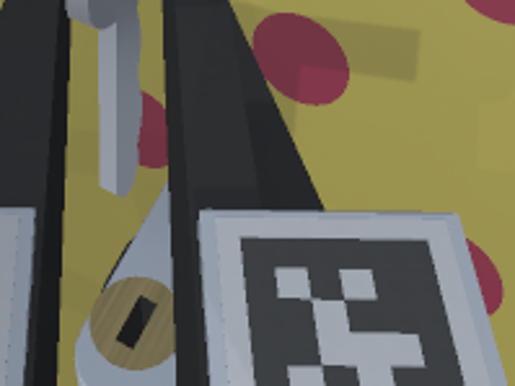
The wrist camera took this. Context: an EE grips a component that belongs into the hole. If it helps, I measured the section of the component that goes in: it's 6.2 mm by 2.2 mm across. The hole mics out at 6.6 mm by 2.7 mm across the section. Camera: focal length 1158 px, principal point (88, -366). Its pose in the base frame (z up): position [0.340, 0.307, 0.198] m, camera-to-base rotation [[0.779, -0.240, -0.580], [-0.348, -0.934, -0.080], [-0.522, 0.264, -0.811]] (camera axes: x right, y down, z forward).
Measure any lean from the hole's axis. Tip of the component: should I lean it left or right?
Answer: Right.

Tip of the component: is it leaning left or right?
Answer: Left.

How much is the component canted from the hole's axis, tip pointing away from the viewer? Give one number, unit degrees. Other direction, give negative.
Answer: 0

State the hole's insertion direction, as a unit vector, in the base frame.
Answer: [-0.41, -0.89, -0.19]
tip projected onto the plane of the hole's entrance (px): (136, 321)
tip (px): (121, 187)
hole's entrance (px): (136, 321)
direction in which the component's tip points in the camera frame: [0.01, 0.89, 0.46]

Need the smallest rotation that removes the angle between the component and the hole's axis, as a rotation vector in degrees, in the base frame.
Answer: [2, -2, 4]

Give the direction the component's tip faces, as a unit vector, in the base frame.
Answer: [-0.47, -0.87, -0.15]
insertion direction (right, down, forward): [0.09, 0.88, 0.46]
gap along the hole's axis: 25.8 mm
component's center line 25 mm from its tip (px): (121, 33)
